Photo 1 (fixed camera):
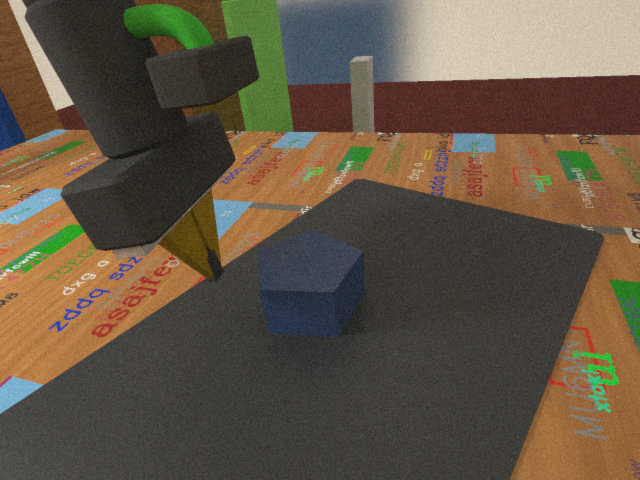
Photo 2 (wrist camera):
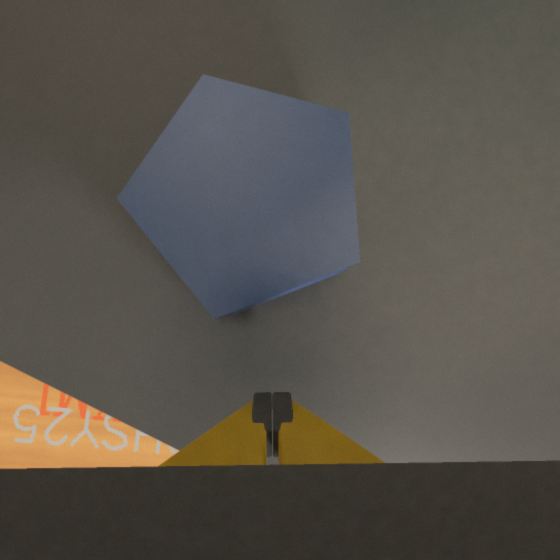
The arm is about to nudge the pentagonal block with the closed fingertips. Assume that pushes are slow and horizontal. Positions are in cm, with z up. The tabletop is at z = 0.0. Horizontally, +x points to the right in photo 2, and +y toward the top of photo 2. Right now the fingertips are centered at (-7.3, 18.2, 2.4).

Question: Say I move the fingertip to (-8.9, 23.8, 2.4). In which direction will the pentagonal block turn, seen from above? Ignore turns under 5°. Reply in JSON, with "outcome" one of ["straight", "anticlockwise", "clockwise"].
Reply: {"outcome": "clockwise"}
